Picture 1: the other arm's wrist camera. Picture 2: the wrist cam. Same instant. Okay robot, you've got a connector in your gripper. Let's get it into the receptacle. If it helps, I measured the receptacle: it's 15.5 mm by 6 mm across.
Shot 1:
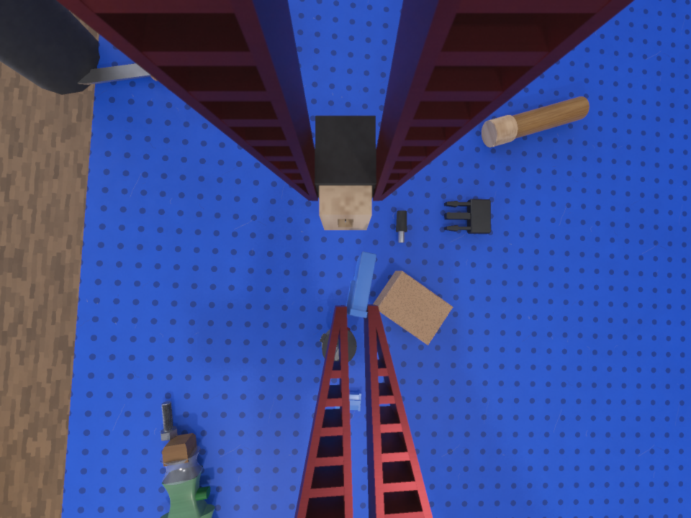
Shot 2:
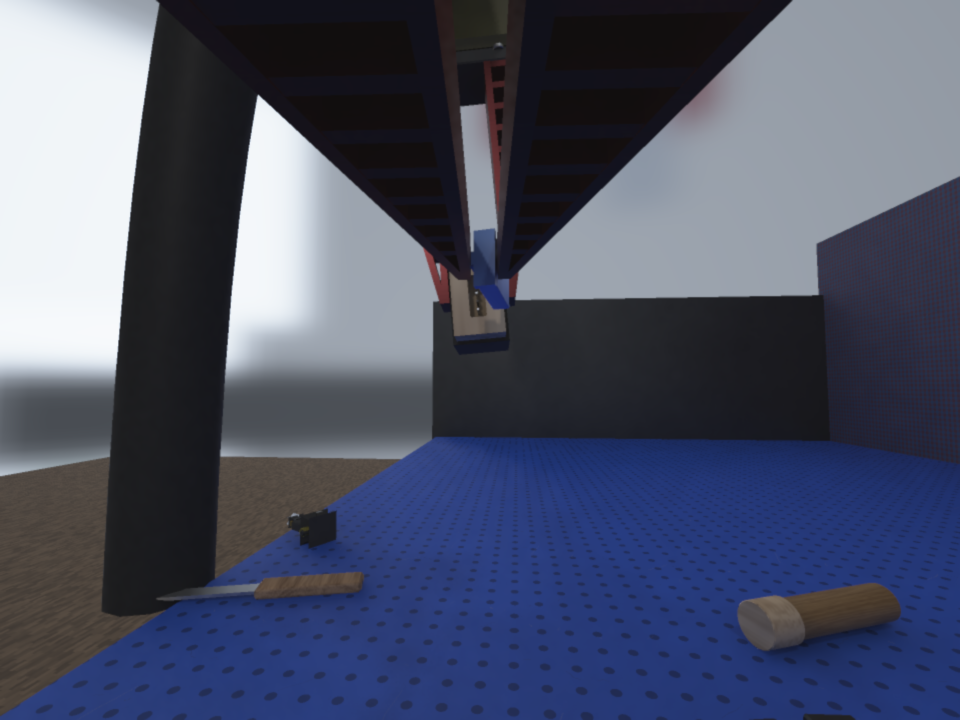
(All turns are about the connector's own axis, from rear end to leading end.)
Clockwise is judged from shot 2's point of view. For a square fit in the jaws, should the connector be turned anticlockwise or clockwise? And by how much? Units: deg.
1° anticlockwise
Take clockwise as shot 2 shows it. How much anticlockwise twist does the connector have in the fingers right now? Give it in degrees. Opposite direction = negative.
-1
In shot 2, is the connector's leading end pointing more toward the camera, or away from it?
away
